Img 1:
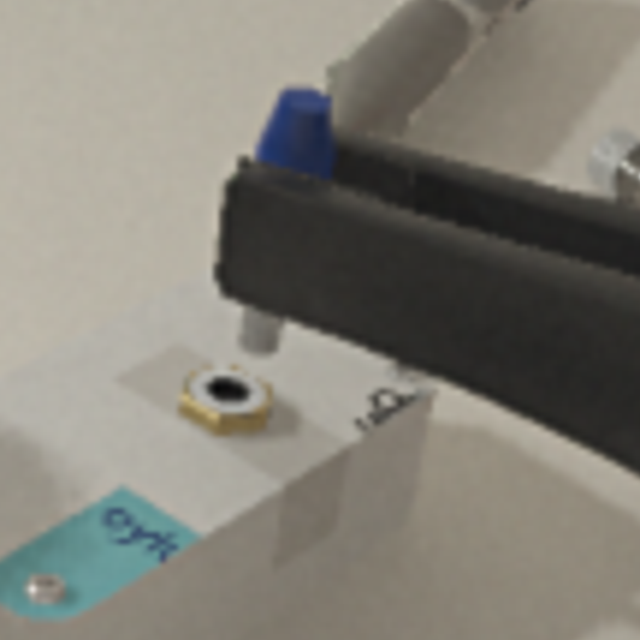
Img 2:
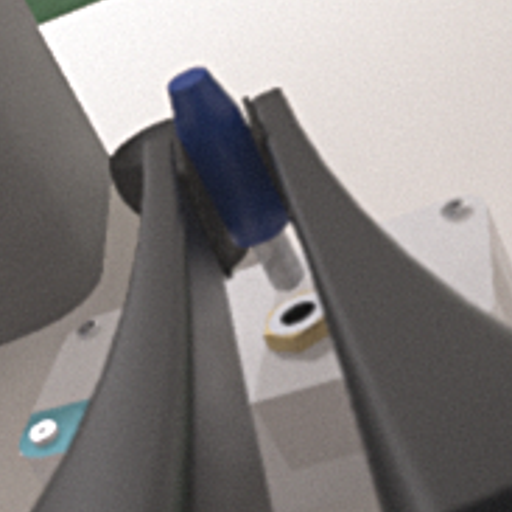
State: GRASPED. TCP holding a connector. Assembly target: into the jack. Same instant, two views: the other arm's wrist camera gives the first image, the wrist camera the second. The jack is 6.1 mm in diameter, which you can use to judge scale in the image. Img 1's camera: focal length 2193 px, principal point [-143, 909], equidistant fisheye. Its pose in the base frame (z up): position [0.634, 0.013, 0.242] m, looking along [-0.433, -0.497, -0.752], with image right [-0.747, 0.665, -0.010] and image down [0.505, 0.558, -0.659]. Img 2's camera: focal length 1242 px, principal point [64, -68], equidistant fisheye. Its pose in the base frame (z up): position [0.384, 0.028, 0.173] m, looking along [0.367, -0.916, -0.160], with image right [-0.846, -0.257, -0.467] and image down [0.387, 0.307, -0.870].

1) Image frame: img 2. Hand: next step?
Swing the connector's rear end 3 degrees farther from the camera, pivoting on its lower end. Shift the connector 1.2 mm left and 2.9 mm farther from the camera. Then slide it straight in.
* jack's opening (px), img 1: [227, 390]
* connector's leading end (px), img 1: [257, 348]
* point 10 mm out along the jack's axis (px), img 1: [235, 327]
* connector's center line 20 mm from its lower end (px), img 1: [282, 218]
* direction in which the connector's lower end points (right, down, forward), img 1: [-0.04, 0.64, 0.76]
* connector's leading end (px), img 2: [290, 283]
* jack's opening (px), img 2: [297, 313]
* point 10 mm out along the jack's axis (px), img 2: [271, 263]
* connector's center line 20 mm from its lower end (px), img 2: [237, 177]
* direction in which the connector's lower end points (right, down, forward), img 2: [0.46, 0.86, 0.22]
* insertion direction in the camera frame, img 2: [0.47, 0.87, 0.16]
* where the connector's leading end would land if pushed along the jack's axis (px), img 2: [309, 318]
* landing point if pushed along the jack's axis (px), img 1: [251, 392]
